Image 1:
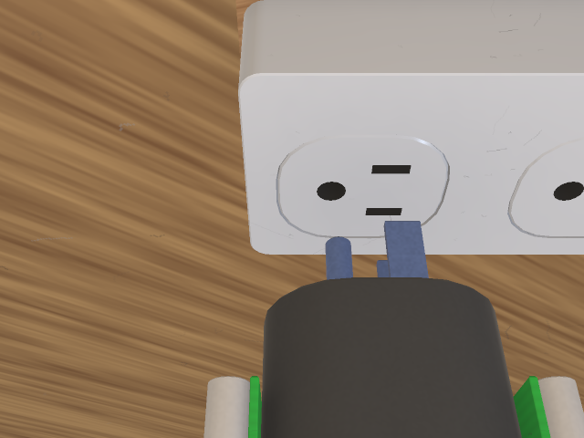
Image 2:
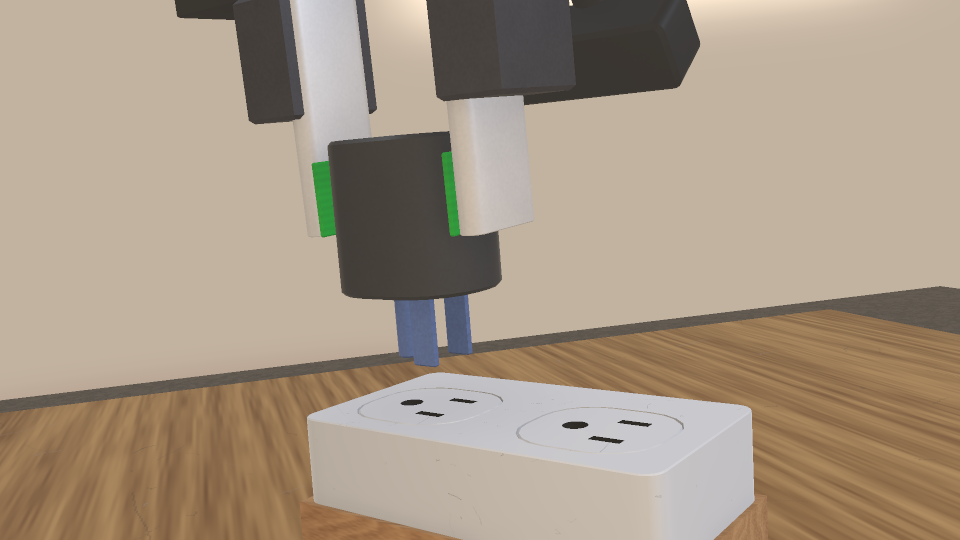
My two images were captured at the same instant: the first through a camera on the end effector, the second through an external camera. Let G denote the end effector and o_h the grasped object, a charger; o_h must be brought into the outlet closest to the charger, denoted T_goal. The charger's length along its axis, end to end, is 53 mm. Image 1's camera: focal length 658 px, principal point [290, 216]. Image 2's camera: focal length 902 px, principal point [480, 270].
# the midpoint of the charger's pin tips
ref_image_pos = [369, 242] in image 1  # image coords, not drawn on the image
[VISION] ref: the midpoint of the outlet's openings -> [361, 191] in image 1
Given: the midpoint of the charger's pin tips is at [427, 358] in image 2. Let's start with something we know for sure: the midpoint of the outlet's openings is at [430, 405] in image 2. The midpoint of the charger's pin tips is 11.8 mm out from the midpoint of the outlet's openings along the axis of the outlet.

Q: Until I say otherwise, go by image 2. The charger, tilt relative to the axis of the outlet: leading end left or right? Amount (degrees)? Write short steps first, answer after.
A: Leading end at [427, 358]
50 mm back along its center line: [409, 148]
If it were straight, that would be at [412, 148]
The difference has a component of 3.2 px left
At about 4.29 px/mm, that's 3.2 / 4.29 = 0.7 mm
Its rear end leans asin(0.7 / 50) = 1° that way, so its leading end points right
Final answer: right, 1°
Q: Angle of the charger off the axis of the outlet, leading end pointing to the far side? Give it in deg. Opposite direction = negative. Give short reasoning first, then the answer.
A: If it were straight, the charger would be seen about 78° from end-on
It's seen about 77° from end-on
Its rear end leans 78 - 77 = 1° to the near side, so its leading end points to the far side
Final answer: 1
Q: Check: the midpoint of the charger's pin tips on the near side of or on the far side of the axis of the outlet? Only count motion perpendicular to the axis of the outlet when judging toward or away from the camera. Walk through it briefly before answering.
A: Image 2: leading end at [427, 358], outlet at [430, 405]
Image 1: leading end at [369, 242], outlet at [361, 191]
Let g be the gap along the axis, d the offset away from image 2's camera, and s the offset to the right in image 2
s ≈ 0.1 mm
In image 2 it looks 11.2 mm out along the axis: 0.97 g + 0.25 d = 11.2
In image 1 it looks 9.6 mm out along the axis: 0.76 g - 0.54 d - 0.35 s = 9.6
Solving: g = 11.8 mm, d = -1.2 mm
Final answer: near side
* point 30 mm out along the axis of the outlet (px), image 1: [373, 326]
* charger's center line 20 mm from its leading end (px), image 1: [378, 340]
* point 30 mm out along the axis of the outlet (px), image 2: [421, 282]
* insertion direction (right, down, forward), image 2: [0.06, 0.99, 0.11]
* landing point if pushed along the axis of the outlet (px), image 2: [430, 406]
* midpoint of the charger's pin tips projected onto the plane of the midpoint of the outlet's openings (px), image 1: [365, 193]
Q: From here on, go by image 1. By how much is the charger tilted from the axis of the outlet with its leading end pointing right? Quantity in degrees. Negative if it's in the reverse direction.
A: 0
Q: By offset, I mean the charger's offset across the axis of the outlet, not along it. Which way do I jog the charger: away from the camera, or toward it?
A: toward
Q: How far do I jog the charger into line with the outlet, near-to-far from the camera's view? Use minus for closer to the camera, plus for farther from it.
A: -0.9 mm
